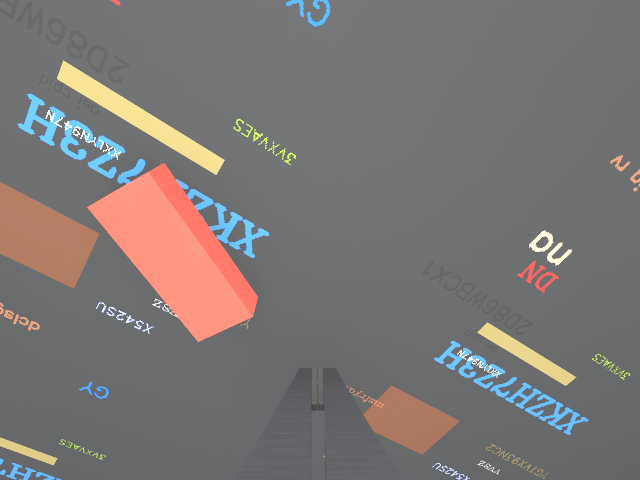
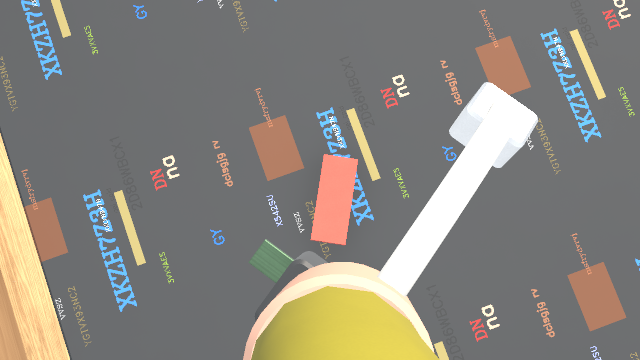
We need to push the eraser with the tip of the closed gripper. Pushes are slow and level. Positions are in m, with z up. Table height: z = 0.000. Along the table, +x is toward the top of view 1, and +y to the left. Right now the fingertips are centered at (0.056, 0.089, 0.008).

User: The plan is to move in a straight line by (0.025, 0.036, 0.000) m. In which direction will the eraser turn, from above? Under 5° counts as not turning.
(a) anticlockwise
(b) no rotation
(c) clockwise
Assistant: c

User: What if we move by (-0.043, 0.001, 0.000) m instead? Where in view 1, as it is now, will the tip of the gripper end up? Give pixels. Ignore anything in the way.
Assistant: (314, 449)

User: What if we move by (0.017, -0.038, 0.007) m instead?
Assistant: (427, 345)
